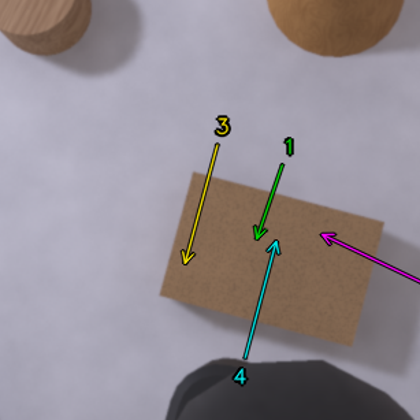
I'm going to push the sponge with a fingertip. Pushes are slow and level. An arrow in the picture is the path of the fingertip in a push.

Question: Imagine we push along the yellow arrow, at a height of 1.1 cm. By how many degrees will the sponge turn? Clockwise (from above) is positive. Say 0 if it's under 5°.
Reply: -38

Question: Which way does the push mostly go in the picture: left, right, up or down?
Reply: down

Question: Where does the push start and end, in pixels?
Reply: From (217, 144) to (185, 263)
